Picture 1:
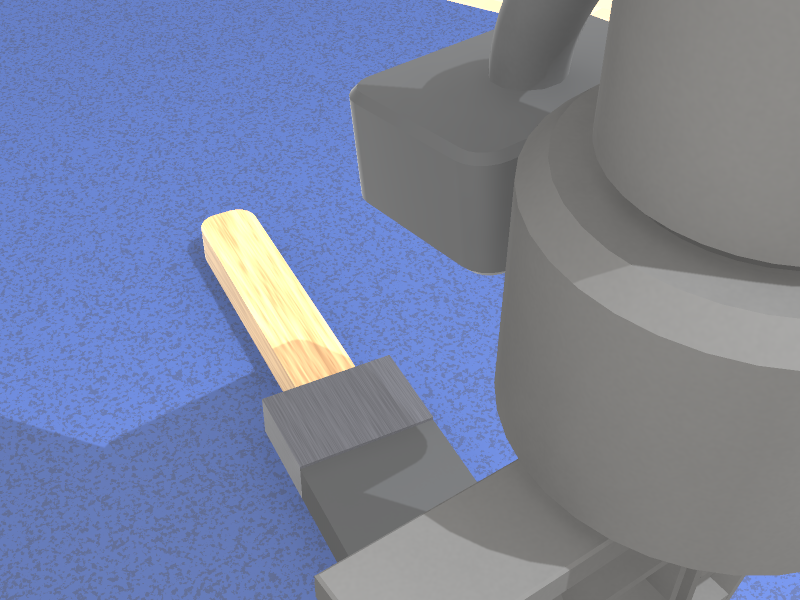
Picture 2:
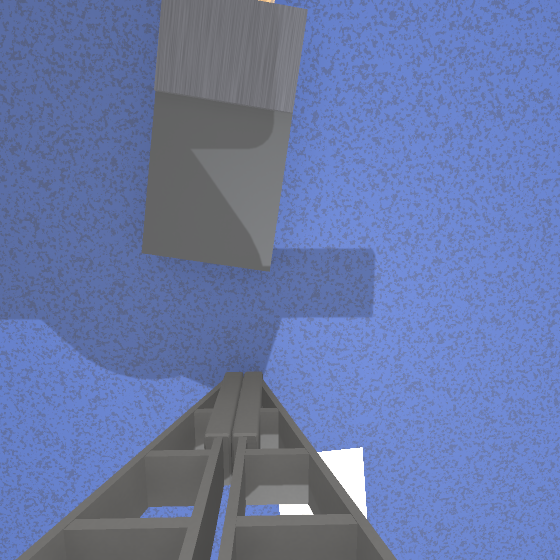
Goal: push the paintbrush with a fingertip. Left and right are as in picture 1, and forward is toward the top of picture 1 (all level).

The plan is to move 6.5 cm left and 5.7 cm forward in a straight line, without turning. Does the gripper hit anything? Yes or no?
Yes
